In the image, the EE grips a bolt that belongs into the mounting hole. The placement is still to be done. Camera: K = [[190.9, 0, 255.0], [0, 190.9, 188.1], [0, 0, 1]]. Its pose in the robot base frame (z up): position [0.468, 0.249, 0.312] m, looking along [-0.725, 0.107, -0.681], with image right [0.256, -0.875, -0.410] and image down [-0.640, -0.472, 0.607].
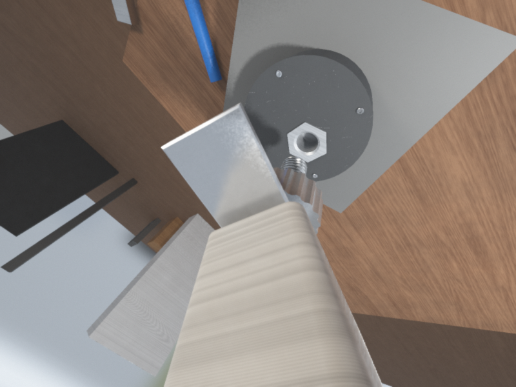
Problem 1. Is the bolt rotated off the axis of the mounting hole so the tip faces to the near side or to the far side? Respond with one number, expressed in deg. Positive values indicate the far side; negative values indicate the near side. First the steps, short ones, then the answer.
If it were straight, the bolt would be seen about 36° from end-on
It's seen about 37° from end-on
Its back end leans 37 - 36 = 1° to the far side, so its tip points to the near side
Answer: -1
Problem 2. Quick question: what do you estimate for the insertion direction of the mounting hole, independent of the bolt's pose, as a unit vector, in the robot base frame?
[0.00, 0.00, -1.00]
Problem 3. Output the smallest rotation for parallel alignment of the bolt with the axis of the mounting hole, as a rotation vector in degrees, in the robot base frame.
[-6, 1, 0]
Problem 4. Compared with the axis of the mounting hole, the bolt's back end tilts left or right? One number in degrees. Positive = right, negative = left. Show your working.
Tip at (294, 166)
30 mm back along its center line: (286, 191)
If it were straight, that would be at (282, 189)
The difference has a component of 4.6 px right
At about 1.48 px/mm, that's 4.6 / 1.48 = 3.1 mm
Its back end leans asin(3.1 / 30) = 6° that way, so its tip points left
Answer: 6
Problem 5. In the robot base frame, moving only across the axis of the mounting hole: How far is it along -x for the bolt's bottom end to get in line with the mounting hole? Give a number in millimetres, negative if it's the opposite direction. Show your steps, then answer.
Move right ≈ 0.3 mm, along [0.03, -1.00, 0.00]
Move to the far side ≈ 1.2 mm, along [-1.00, -0.03, 0.00]
x: 0.3 × 0.03 + 1.2 × -1.0 = -1.2 mm
Answer: 1.2
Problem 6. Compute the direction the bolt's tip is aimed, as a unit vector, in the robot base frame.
[0.01, 0.10, -0.99]
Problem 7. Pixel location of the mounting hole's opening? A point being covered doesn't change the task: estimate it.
(306, 143)
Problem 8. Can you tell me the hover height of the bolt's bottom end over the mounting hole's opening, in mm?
42.4 mm
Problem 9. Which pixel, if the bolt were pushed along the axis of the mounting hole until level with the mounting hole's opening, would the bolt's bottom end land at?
(306, 142)
